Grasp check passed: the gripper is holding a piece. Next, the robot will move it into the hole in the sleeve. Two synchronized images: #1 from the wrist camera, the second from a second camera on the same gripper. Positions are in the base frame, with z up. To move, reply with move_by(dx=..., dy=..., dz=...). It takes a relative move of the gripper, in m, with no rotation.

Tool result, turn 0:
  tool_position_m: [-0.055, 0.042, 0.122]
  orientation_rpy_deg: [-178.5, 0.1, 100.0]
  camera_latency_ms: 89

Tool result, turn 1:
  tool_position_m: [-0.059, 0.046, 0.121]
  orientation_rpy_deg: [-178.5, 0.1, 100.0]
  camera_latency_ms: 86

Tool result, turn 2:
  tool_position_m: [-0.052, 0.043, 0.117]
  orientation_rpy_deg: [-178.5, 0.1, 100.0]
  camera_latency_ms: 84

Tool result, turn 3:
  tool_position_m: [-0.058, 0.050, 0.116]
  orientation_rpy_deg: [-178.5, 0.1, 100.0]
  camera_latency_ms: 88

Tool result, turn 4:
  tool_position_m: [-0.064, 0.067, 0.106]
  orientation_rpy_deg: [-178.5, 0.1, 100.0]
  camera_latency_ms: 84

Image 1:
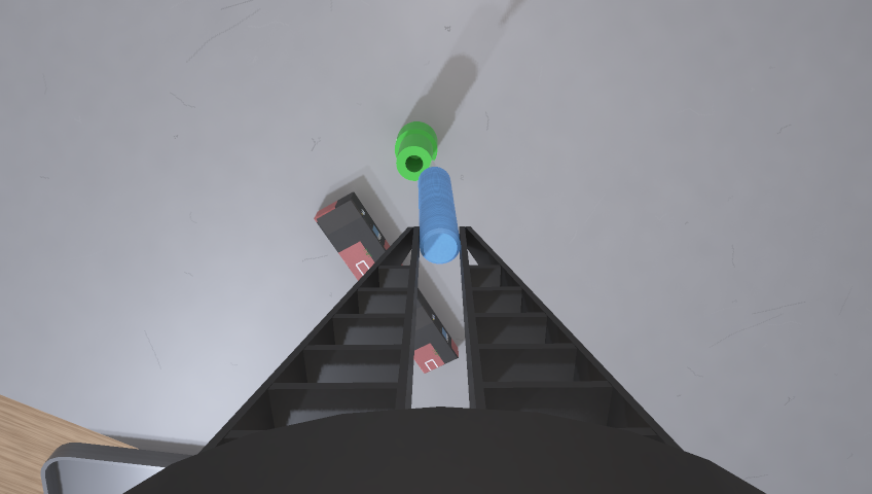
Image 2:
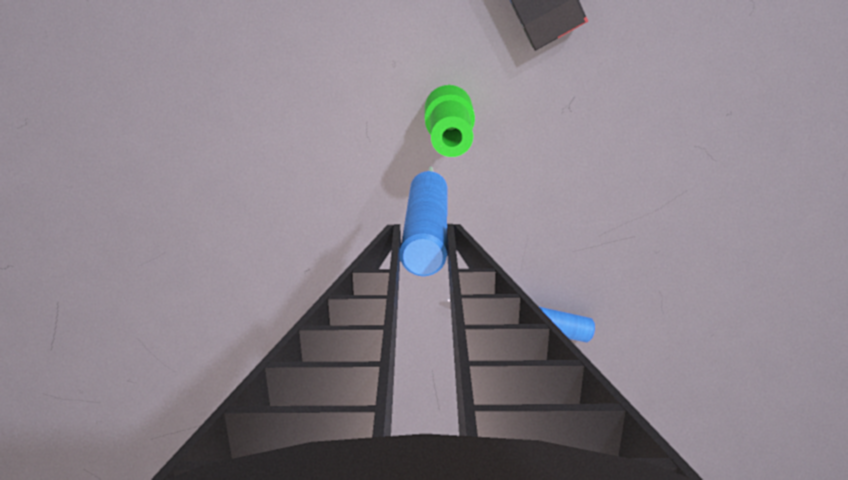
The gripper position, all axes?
[-0.064, 0.067, 0.106]
